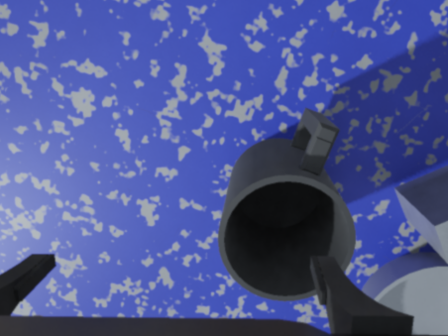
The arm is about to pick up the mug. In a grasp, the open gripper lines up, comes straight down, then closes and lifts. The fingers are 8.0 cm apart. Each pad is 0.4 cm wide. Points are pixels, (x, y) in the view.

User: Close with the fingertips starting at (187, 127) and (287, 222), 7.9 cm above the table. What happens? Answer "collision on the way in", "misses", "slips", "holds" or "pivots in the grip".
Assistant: holds
